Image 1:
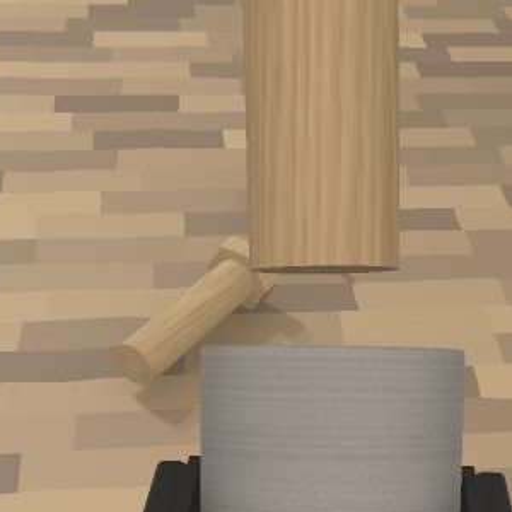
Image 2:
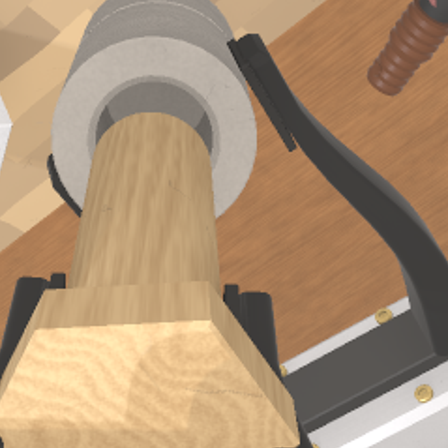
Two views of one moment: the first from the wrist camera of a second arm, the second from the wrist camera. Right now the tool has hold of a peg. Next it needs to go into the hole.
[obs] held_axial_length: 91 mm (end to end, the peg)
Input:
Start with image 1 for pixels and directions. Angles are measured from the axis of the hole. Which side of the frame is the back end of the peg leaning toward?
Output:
Left
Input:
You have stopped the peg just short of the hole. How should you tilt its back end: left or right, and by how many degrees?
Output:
Right, 2°
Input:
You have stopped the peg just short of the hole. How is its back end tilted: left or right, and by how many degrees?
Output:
Left, 2°
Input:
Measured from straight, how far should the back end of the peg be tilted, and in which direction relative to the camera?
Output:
2°, away from the camera
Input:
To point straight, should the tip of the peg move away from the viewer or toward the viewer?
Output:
toward
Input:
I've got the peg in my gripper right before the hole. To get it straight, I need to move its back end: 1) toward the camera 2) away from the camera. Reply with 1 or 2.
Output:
2
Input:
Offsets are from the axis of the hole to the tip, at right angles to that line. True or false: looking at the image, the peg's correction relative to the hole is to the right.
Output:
True
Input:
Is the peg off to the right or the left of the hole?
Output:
It's off to the left.
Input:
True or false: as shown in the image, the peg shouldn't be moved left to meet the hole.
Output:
True
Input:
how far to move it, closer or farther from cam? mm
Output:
farther, 1.6 mm
